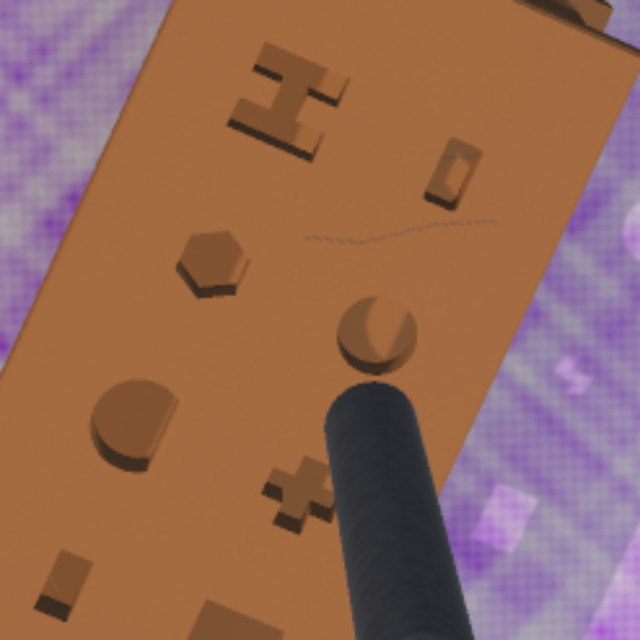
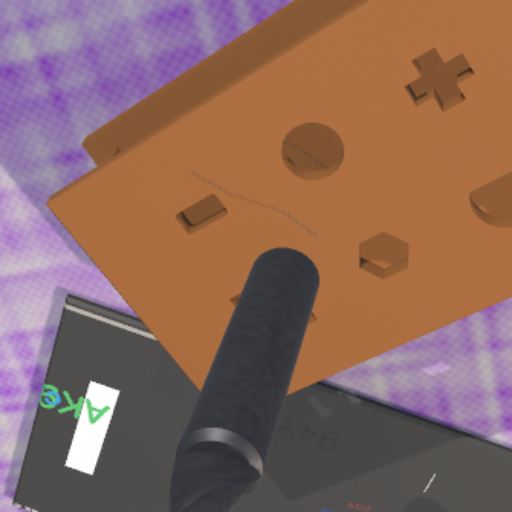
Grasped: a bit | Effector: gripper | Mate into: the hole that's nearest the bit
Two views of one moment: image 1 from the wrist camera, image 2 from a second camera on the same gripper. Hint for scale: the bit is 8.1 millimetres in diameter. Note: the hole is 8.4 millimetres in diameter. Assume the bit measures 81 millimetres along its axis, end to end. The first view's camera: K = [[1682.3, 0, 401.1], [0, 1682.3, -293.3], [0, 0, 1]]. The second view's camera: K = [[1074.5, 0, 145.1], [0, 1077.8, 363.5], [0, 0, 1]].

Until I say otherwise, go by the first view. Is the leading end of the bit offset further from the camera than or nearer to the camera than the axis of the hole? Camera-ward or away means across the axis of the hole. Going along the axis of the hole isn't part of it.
nearer

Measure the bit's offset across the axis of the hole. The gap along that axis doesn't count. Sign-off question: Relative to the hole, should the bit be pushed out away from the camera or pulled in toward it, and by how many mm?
Out away from the camera, 4 mm

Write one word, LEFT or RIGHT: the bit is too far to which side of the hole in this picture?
LEFT

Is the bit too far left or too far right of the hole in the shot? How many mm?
Left, 1 mm
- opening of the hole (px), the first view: (377, 335)
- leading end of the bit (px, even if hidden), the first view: (369, 421)
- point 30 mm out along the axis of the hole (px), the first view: (388, 490)
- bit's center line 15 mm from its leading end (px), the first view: (389, 517)
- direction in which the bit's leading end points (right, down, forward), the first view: [-0.12, -0.08, 0.99]
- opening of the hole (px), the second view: (312, 151)
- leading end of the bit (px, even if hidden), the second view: (286, 275)
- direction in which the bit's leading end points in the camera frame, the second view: [0.27, -0.54, 0.79]
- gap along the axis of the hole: 25 mm
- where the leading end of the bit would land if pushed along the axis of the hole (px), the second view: (307, 177)
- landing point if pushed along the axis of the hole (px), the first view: (363, 302)

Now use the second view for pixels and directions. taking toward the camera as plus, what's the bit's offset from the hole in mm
-4 mm

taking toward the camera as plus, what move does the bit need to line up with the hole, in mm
+4 mm

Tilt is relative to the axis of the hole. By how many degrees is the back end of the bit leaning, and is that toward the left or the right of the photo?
4°, toward the left.

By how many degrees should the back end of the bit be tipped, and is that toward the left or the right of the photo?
4°, toward the right.
